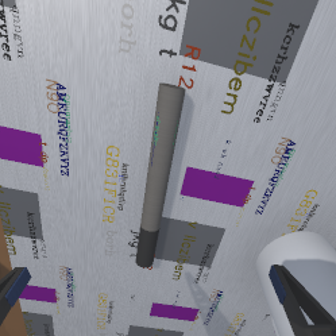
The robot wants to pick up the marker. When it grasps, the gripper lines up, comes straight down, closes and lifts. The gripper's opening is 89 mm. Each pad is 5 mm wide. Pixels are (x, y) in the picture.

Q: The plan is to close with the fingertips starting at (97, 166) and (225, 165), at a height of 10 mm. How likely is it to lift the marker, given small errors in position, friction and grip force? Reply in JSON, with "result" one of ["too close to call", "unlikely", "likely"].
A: {"result": "too close to call"}
